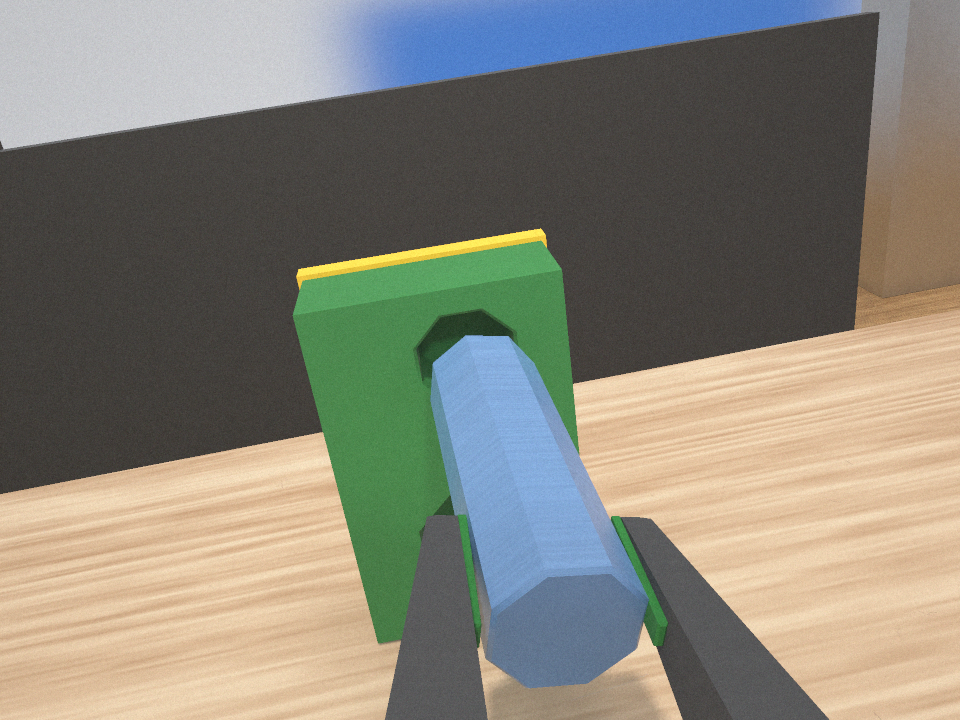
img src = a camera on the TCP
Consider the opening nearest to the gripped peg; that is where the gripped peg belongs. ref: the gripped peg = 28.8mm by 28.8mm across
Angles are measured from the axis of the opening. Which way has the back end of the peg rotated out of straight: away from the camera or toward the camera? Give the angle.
Away from the camera, 4°
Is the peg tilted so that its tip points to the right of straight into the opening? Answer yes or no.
no
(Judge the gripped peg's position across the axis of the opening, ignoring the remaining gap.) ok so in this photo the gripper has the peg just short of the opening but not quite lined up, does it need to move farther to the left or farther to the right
farther to the left
